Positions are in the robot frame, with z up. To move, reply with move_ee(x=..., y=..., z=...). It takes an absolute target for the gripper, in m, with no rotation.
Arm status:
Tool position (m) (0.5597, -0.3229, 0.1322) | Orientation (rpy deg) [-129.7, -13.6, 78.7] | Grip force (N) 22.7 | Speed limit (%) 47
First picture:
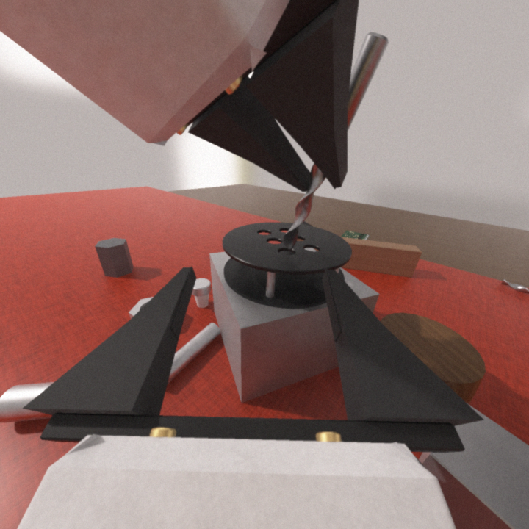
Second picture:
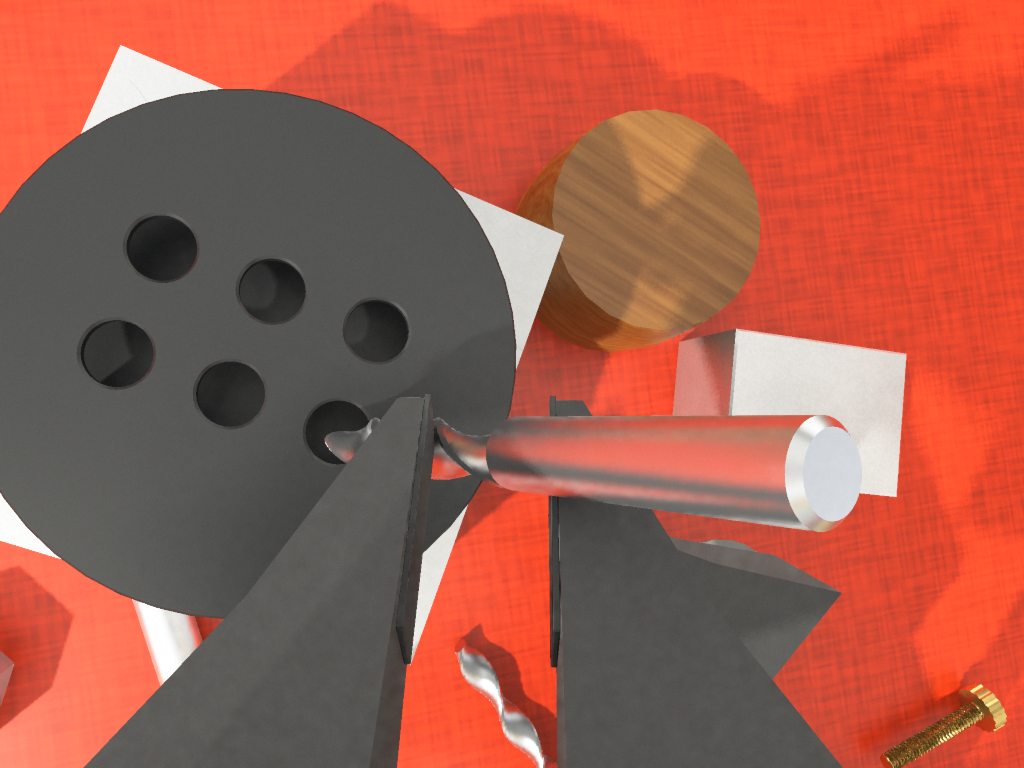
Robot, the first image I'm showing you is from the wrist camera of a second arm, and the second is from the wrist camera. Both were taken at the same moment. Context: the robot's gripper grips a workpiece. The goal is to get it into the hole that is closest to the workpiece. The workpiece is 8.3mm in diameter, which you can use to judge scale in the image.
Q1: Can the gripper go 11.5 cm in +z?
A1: move_ee(x=0.5597, y=-0.3229, z=0.2472)
